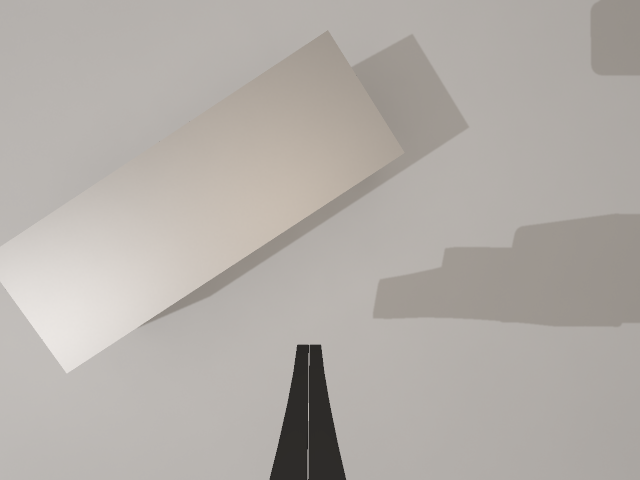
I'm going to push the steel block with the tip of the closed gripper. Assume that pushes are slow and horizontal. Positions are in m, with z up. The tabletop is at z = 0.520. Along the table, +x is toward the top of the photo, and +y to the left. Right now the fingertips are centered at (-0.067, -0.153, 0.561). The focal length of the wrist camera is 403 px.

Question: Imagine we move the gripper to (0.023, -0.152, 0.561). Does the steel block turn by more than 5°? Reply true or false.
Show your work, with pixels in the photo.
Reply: The push goes from (308, 363) to (303, 77).
In the photo, it goes mostly up.
The center of mass is at (213, 206). Projected to the push's height, it's at (200, 205).
The push's line passes right of the center of mass.
Pushing up, right of the center of mass, turns it counterclockwise.
Answer: true

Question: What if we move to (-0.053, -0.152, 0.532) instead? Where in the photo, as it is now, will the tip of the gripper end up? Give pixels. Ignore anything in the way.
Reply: (305, 301)
